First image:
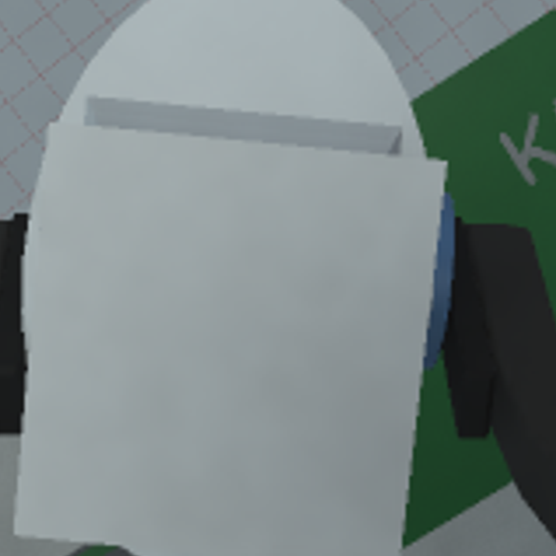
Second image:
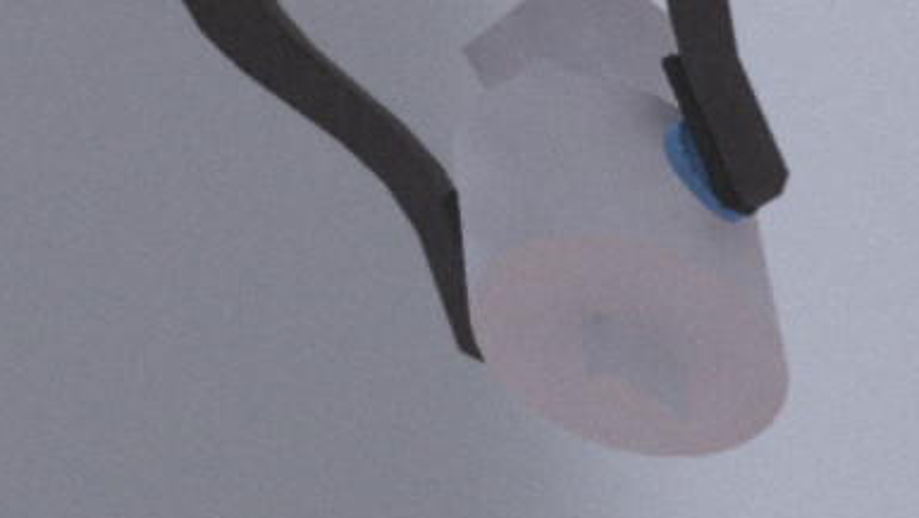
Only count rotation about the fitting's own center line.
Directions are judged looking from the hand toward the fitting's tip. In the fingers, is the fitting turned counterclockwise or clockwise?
Clockwise
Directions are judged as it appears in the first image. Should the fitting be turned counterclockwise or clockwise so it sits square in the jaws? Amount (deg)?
5.2 deg counterclockwise
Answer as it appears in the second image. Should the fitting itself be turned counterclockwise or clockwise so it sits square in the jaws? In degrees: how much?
5.2 deg clockwise
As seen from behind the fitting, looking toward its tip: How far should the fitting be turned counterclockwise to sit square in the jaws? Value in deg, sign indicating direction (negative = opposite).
5.2
